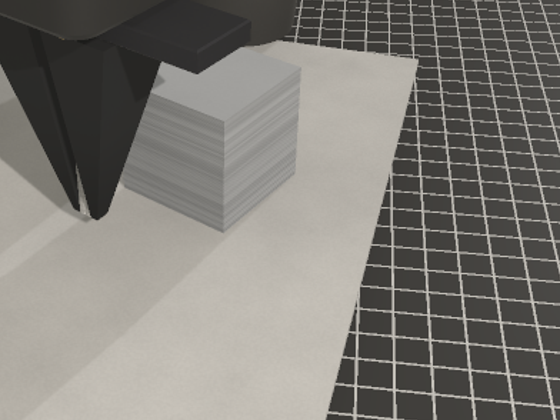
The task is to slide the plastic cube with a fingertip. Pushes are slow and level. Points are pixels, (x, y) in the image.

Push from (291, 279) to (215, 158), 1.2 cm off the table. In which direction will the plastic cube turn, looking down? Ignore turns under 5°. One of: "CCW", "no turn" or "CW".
CW
